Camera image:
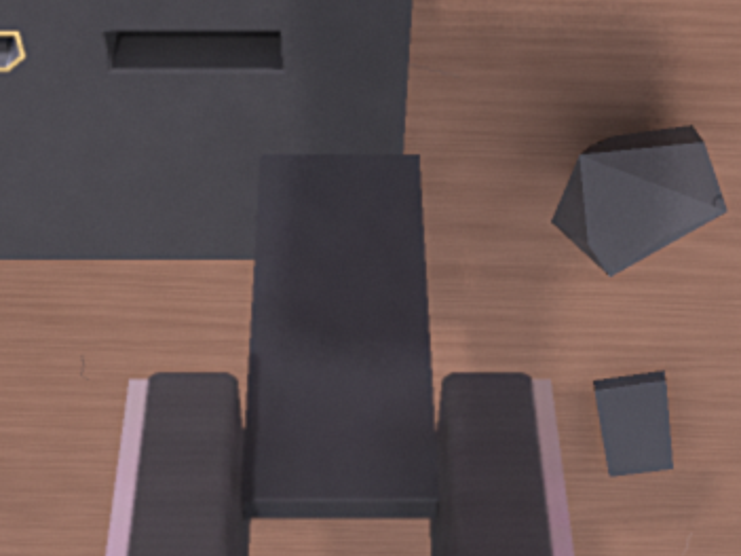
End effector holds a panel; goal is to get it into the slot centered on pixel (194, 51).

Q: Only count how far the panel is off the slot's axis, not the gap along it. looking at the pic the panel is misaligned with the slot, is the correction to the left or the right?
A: to the left

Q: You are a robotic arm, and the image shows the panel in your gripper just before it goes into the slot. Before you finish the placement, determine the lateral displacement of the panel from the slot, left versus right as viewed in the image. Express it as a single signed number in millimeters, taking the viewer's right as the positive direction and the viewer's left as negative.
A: +18.4 mm

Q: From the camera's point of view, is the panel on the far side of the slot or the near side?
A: The far side

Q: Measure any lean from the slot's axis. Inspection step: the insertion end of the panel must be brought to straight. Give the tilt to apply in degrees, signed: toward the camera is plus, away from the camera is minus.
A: 3°

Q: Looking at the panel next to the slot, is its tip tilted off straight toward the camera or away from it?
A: Its tip is tilted off away from the camera.

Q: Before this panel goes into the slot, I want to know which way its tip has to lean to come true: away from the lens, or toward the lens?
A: Toward the lens
